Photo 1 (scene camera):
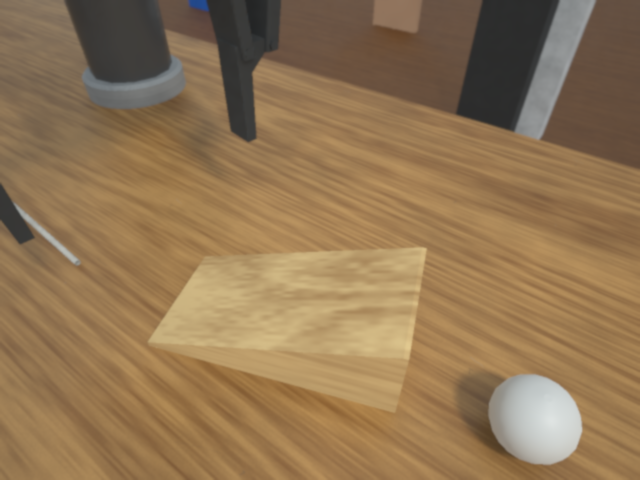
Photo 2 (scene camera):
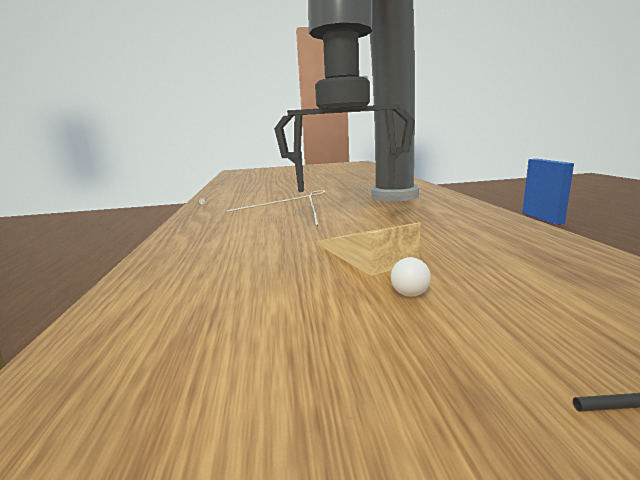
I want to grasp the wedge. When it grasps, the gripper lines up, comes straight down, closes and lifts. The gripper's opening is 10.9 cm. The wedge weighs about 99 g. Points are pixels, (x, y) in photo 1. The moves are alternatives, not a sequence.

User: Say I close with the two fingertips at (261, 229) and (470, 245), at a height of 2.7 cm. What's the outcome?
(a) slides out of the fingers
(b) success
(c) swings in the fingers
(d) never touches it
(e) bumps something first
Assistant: d

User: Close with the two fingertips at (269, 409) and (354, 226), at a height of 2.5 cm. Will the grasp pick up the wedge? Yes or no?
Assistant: Yes

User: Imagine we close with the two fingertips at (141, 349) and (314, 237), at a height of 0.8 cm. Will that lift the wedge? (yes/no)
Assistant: no

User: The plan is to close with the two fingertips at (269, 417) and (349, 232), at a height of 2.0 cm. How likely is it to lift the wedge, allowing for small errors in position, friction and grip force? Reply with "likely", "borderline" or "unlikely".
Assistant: likely

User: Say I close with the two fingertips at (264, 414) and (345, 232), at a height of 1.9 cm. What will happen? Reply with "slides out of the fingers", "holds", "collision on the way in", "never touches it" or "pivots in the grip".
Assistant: holds

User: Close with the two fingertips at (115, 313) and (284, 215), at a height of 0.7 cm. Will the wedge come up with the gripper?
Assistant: No.

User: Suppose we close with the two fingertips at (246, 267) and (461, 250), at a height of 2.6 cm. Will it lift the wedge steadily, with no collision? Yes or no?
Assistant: No

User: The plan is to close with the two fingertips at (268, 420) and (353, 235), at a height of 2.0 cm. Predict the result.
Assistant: It's held firmly, and lifts cleanly.

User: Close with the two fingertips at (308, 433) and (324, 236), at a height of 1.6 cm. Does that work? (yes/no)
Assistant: yes

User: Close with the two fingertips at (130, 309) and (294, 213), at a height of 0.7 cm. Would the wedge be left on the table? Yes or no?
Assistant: Yes

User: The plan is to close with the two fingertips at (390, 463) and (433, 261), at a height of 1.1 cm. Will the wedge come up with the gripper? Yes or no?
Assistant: Yes
